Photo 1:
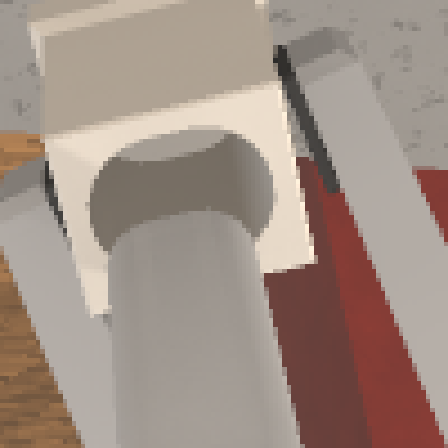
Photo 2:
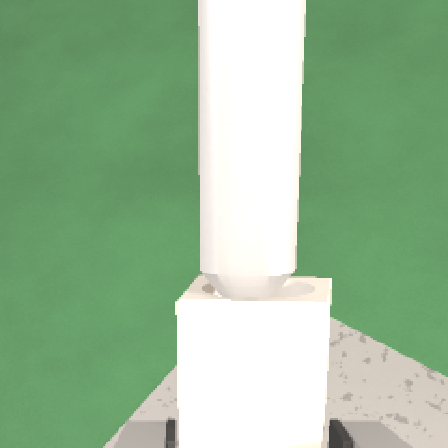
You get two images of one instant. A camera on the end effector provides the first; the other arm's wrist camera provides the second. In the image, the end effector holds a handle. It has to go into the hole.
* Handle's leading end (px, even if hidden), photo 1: [179, 251]
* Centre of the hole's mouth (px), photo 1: [181, 202]
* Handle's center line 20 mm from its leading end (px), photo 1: [190, 330]
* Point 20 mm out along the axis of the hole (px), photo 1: [192, 277]
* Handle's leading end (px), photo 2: [246, 293]
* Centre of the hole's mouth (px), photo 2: [258, 287]
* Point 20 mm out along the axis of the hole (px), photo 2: [260, 164]
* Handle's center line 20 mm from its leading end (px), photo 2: [248, 166]
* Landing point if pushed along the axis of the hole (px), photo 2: [246, 294]
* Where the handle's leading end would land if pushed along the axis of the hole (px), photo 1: [179, 251]

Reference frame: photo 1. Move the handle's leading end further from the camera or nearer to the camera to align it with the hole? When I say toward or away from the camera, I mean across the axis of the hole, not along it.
Nearer

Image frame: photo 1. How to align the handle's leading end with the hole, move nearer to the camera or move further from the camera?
Nearer

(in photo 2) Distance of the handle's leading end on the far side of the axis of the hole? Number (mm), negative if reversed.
-5.0

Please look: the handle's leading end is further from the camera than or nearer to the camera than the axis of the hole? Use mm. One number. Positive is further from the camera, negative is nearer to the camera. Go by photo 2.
-5.0
